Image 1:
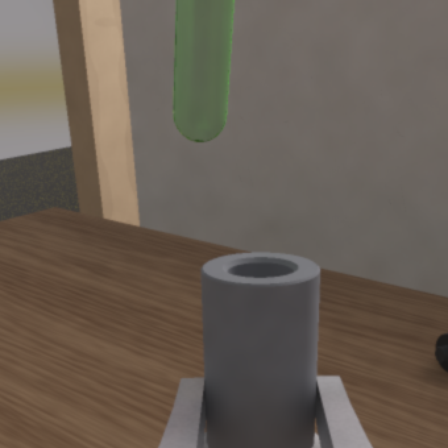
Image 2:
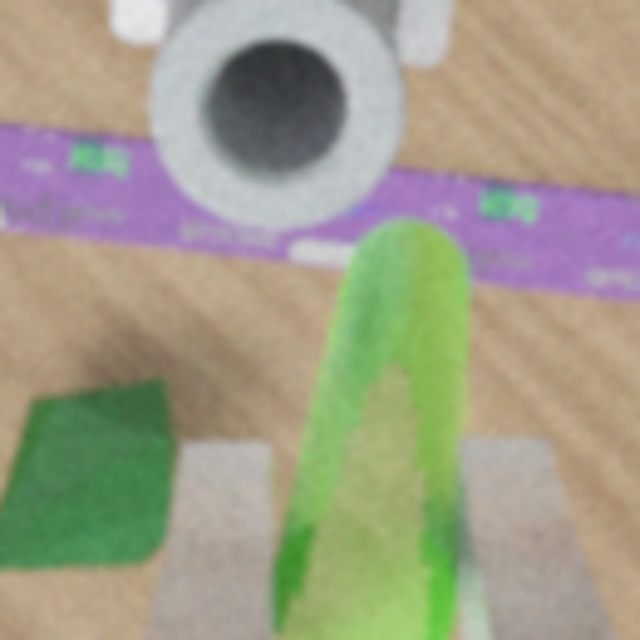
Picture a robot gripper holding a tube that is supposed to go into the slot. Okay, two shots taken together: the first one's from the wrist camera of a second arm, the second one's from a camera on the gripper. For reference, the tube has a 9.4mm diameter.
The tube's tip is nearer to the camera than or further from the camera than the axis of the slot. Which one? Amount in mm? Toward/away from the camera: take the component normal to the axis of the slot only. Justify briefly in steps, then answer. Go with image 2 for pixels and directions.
Image 2: tip at [409, 267], slot at [278, 108]
Image 1: tip at [198, 141], slot at [260, 266]
Let g be the gap along the axis, d the offset away from image 2's camera, and s the offset to the right in image 2
s ≈ 9.8 mm
In image 2 it looks 12.3 mm out along the axis: 0.28 g + 0.96 d - 0.08 s = 12.3
In image 1 it looks 22.1 mm out along the axis: 0.96 g + 0.27 d - 0.05 s = 22.1
Solving: g = 21.5 mm, d = 7.4 mm
=> Further, 7.4 mm
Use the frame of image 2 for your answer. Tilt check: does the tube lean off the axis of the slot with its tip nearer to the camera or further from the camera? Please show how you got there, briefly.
If it were straight, the tube would be seen about 20° from end-on
It's seen about 12° from end-on
Its rear end leans 20 - 12 = 8° nearer to the camera, so its tip points further from the camera
=> Further
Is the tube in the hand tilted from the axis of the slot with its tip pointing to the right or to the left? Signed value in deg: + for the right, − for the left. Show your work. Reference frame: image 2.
Tip at [409, 267]
50 mm back along its center line: [383, 447]
If it were straight, that would be at [446, 549]
The difference has a component of 57.0 px to the left
At about 16.85 px/mm, that's 57.0 / 16.85 = 3.4 mm
Its rear end leans asin(3.4 / 50) = 4° that way, so its tip points to the right
=> 4
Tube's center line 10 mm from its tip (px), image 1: [201, 81]
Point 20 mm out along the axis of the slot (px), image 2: [277, 180]
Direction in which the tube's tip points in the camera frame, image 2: [0.09, -0.22, 0.97]
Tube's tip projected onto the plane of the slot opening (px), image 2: [398, 183]
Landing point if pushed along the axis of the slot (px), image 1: [202, 259]
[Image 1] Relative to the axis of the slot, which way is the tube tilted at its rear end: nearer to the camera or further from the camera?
Nearer
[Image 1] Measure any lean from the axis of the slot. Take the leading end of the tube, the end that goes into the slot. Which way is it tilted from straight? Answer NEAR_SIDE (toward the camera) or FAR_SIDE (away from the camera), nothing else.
FAR_SIDE
